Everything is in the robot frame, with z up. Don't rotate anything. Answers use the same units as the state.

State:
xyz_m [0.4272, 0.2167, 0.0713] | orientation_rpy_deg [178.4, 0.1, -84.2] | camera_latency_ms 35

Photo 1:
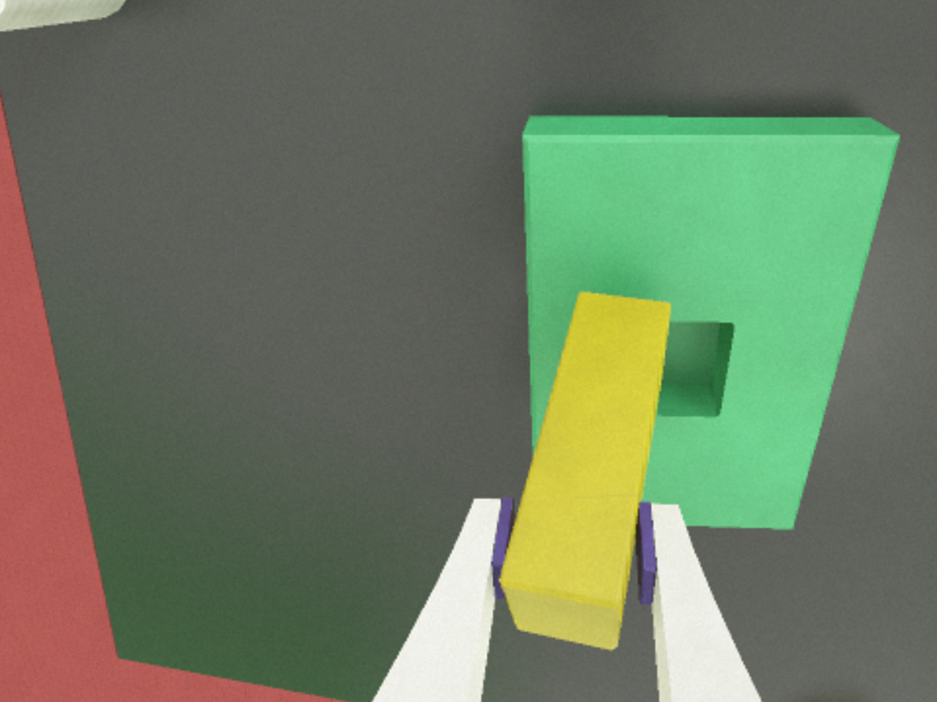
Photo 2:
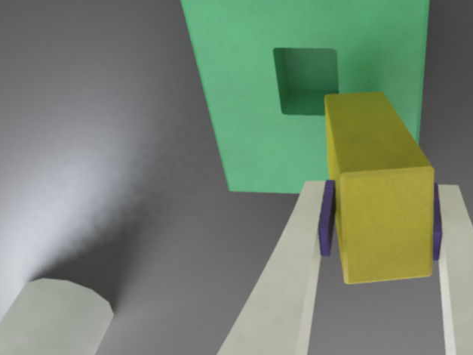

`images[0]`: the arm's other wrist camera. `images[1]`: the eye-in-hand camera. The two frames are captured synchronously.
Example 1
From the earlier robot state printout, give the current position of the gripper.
[0.4272, 0.2167, 0.0713]

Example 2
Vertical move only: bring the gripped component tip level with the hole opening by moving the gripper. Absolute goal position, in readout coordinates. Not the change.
[0.4272, 0.2167, 0.0639]
